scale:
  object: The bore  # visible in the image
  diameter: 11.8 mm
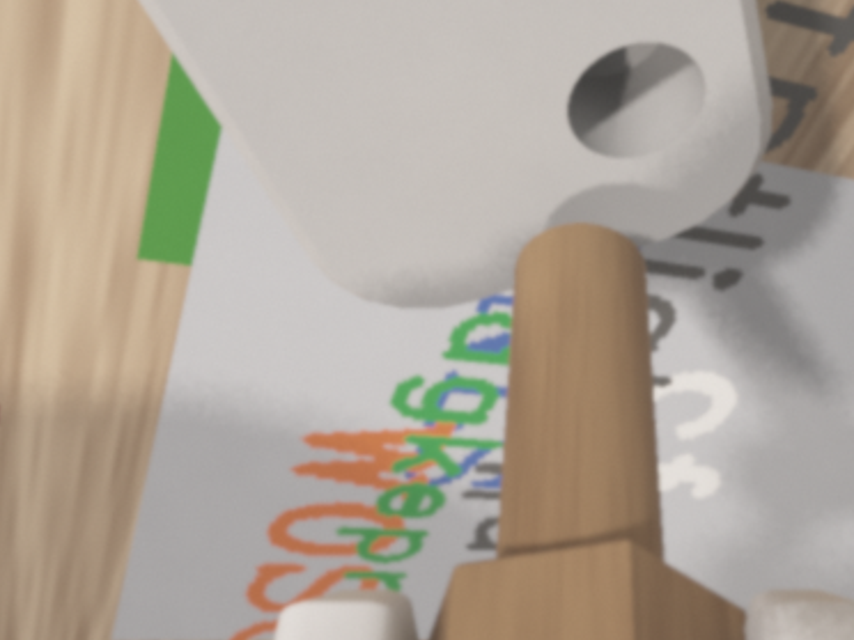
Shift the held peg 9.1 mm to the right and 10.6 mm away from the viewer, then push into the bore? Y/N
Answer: No. That move goes the wrong way. Tilt the held peg's tail end 10° to the right and 6° away from the viewer, pivoting on its tip. Shift the held peg 9.1 mm to the right and 10.6 mm toward the viewer. Then guide it straight in.
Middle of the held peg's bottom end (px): (580, 273)
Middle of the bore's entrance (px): (636, 102)
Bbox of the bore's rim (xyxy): [567, 41, 705, 158]
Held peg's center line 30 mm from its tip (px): (580, 578)
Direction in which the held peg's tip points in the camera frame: [0.00, -0.68, 0.73]
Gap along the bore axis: 6.4 mm
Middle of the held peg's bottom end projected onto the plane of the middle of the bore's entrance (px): (566, 223)
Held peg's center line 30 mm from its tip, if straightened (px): (669, 583)
